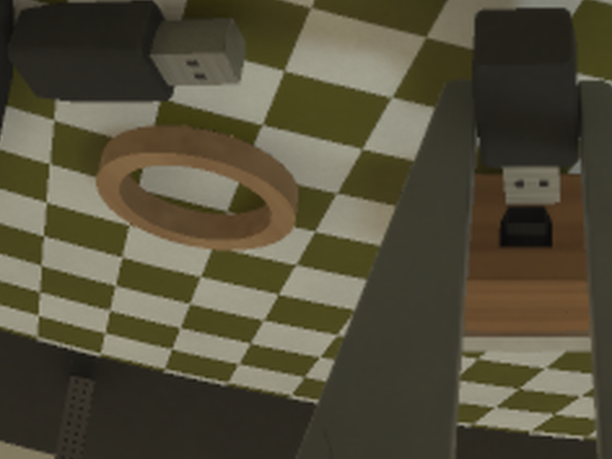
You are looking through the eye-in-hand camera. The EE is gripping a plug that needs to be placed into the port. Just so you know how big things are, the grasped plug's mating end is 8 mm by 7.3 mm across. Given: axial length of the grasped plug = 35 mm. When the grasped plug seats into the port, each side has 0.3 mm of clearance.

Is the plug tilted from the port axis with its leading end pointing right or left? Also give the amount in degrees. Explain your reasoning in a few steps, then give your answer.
Leading end at (533, 184)
30 mm back along its center line: (524, 61)
If it were straight, that would be at (532, 72)
The difference has a component of 7.7 px left
At about 7.61 px/mm, that's 7.7 / 7.61 = 1.0 mm
Its back end leans asin(1.0 / 30) = 2° that way, so its leading end points right
So: Right, 2°
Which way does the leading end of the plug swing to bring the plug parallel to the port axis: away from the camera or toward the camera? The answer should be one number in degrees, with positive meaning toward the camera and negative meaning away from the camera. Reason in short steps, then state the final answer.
If it were straight, the plug would be seen about 29° from end-on
It's seen about 33° from end-on
Its back end leans 33 - 29 = 4° away from the camera, so its leading end points toward the camera
So: -4
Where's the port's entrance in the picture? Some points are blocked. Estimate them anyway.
(526, 226)
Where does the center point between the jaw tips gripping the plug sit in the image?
(528, 92)
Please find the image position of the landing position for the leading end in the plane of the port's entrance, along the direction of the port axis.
(533, 232)
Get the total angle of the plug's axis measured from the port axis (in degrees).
4°
